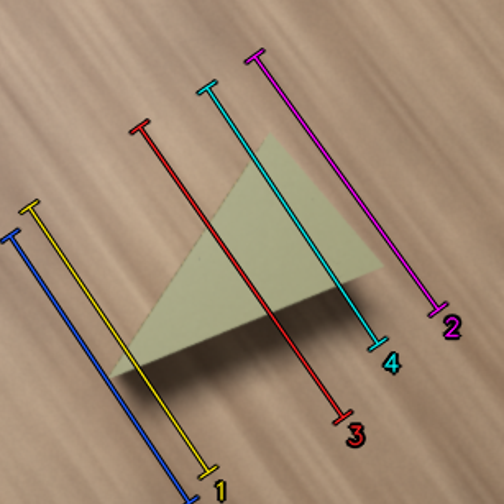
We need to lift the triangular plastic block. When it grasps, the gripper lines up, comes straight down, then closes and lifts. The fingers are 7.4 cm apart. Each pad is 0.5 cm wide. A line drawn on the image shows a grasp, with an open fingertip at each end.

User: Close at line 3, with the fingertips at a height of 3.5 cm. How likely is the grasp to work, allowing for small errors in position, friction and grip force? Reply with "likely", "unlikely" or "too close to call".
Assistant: unlikely
